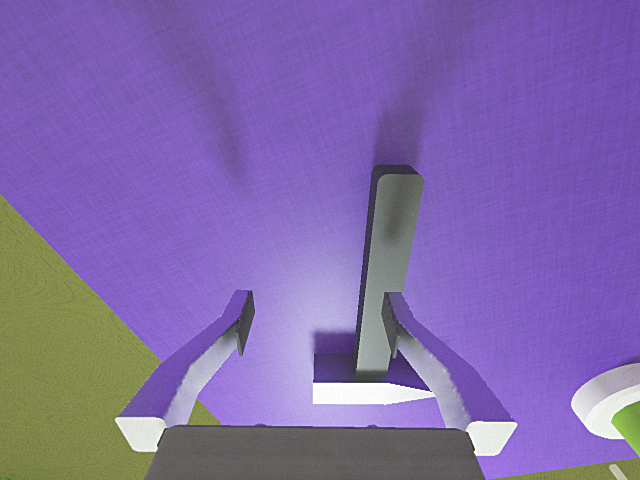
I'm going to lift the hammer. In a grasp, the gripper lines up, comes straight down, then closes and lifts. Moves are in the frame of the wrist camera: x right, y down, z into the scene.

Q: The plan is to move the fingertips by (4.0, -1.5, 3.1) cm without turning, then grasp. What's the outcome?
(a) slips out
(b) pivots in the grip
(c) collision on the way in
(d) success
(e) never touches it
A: b
